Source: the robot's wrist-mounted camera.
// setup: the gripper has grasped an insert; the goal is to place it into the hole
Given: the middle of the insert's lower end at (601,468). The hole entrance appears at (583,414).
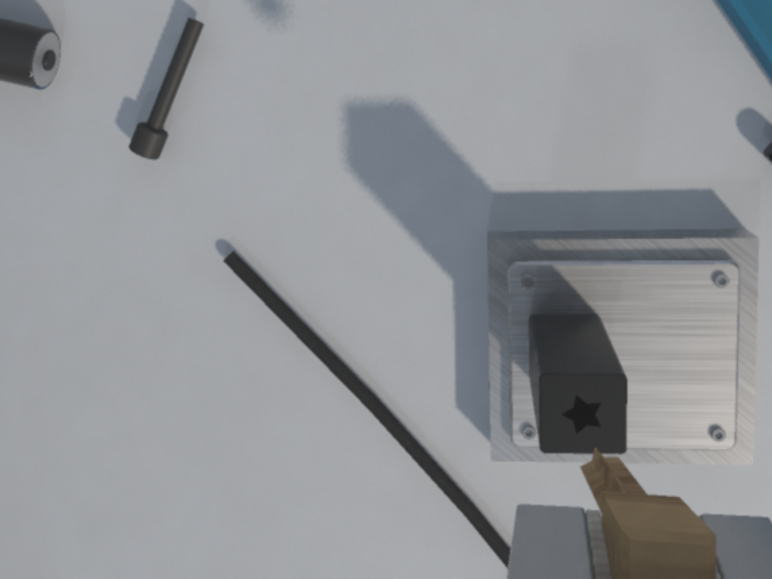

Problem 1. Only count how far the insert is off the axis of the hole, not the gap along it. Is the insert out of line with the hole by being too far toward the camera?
Yes
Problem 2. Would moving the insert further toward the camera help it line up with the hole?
No
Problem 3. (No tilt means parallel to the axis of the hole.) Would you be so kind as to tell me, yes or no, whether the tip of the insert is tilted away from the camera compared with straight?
Yes
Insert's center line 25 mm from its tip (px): (615,491)
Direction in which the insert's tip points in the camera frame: [0.13, 0.16, 0.98]
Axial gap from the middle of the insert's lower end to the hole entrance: 32.6 mm
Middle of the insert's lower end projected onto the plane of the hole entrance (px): (582,404)
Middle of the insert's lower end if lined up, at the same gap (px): (601,480)
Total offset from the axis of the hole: 2.6 mm
